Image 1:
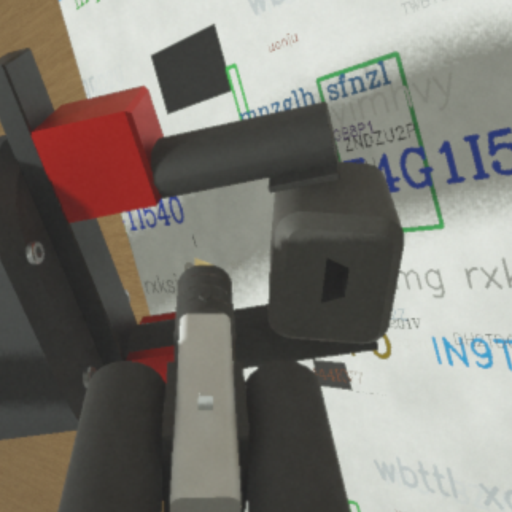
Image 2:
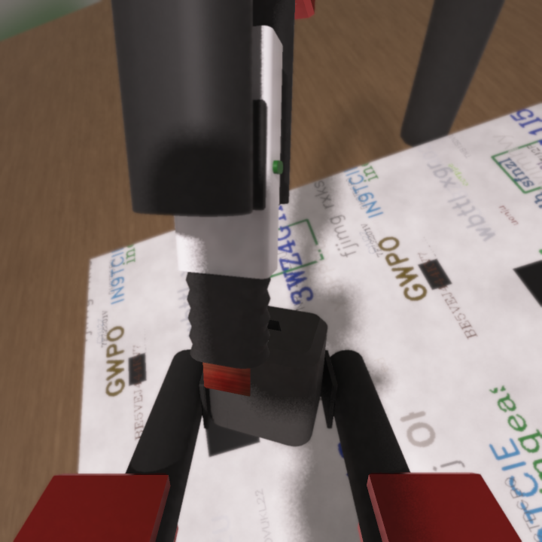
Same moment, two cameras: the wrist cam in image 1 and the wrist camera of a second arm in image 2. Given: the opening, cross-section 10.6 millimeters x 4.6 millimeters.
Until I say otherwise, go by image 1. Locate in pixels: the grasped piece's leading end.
x=204, y=278
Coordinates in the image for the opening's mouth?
x=335, y=281
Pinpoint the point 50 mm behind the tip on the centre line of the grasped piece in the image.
x=204, y=484
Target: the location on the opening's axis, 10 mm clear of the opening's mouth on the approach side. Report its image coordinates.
x=339, y=312
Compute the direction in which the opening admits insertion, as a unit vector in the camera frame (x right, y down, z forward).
[0.07, -0.42, 0.90]
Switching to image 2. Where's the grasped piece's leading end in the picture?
x=230, y=386
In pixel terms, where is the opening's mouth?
x=264, y=323
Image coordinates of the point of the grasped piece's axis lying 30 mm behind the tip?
x=227, y=238
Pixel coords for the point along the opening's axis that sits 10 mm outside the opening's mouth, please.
x=265, y=290
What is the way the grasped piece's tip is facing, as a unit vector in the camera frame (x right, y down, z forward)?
[-0.02, 0.96, 0.27]
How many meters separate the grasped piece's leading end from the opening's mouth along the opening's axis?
0.0005 m
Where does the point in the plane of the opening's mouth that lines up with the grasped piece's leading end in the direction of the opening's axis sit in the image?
x=230, y=388
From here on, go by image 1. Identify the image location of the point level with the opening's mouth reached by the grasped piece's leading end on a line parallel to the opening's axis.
x=205, y=276
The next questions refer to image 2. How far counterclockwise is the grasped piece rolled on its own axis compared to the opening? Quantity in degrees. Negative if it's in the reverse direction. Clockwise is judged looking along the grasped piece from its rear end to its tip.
1
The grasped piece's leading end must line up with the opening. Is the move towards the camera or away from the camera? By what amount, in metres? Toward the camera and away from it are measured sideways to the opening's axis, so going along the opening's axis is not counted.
away, 0.0244 m
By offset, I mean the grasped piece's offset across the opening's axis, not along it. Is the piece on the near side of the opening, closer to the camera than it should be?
Yes
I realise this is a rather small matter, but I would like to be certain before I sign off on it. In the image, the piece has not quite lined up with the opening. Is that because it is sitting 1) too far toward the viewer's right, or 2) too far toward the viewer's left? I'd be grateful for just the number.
2
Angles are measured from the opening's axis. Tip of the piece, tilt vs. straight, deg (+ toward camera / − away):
6°
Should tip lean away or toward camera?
away
